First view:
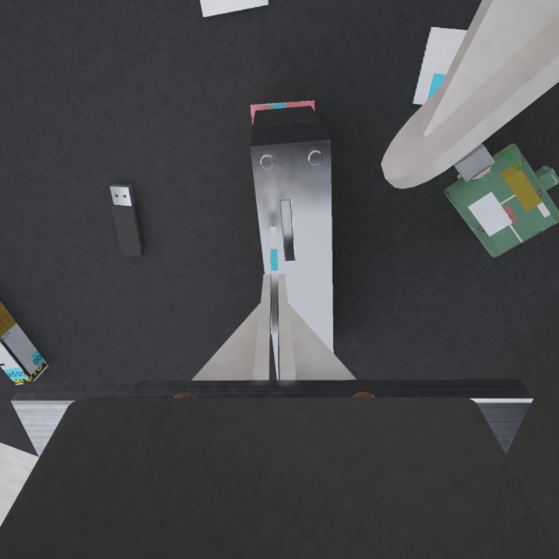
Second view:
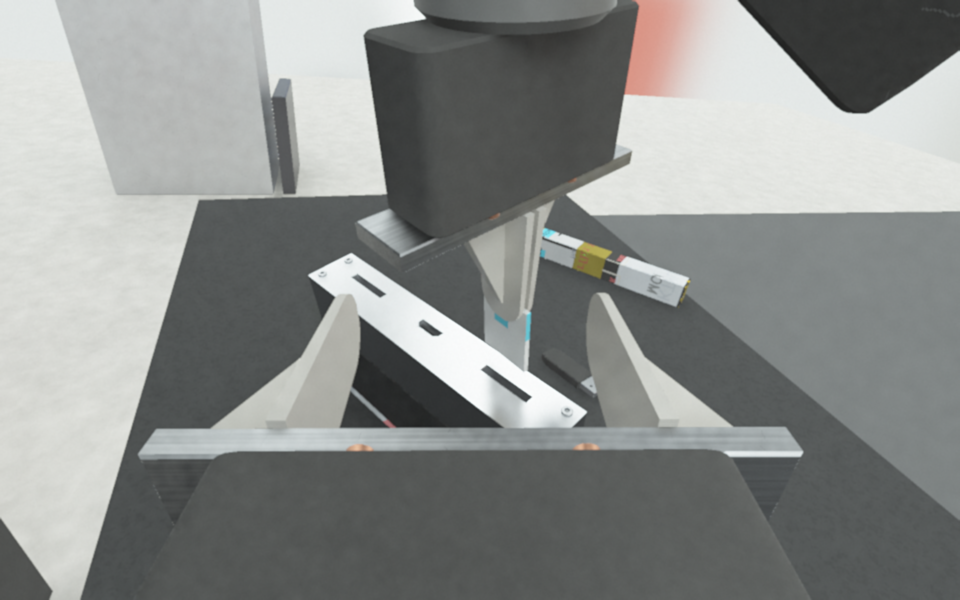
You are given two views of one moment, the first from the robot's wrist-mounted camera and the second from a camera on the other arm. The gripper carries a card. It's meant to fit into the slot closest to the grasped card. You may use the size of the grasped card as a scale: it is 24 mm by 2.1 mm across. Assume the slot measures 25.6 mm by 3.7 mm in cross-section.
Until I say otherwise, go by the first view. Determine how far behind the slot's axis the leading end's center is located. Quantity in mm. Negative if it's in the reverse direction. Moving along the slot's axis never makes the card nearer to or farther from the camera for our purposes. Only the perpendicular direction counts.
+5.9

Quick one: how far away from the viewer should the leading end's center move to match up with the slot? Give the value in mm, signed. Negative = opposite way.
-5.9
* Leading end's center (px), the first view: (273, 255)
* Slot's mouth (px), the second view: (505, 382)
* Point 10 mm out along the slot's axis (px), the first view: (289, 243)
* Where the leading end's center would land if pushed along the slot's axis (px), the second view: (505, 367)
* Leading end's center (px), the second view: (505, 355)

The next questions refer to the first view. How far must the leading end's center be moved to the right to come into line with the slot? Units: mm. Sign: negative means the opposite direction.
+6.1

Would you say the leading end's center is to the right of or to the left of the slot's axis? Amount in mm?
Left, 6.1 mm
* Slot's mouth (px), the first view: (288, 232)

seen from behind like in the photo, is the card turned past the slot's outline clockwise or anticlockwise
clockwise

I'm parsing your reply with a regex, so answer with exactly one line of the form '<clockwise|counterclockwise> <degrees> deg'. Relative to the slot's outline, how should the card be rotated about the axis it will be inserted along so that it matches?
counterclockwise 5 deg
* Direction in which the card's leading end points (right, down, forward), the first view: [-0.02, -0.52, 0.85]
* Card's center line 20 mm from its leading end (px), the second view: (506, 321)
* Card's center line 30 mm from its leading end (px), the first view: (274, 300)
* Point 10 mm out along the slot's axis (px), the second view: (505, 366)

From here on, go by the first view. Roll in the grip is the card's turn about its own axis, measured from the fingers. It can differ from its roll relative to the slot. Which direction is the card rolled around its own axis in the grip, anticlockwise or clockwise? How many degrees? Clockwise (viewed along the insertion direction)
0°
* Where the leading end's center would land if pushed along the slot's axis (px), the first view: (273, 247)
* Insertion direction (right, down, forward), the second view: [0.02, 0.76, 0.65]
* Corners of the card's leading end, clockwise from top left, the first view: (270, 226), (276, 226), (276, 282), (270, 282)

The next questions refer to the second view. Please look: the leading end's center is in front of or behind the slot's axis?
Behind
